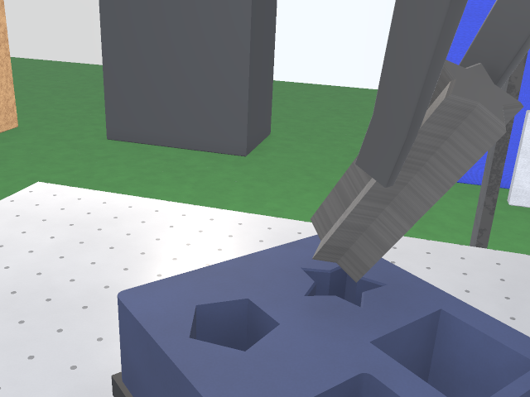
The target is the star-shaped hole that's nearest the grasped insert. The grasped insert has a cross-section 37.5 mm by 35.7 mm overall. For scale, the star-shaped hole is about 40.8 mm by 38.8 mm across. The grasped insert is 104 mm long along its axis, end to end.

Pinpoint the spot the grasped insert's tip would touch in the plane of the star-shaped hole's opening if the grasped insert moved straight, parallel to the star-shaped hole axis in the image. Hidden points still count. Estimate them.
[336, 283]
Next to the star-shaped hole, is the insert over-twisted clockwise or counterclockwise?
counterclockwise
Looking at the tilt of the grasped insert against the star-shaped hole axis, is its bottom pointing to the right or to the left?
left
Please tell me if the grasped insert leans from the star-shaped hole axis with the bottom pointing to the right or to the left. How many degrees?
24° left
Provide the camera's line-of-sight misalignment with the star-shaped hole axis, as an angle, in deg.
61
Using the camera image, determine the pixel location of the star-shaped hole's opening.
[340, 282]
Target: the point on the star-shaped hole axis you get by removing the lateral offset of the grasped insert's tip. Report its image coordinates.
[344, 247]
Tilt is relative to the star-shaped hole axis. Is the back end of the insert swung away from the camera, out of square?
No
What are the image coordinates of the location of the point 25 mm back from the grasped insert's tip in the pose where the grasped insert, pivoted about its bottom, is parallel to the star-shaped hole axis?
[345, 199]
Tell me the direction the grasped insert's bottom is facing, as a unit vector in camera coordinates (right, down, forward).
[-0.36, 0.60, 0.71]
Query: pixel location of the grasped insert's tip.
[340, 247]
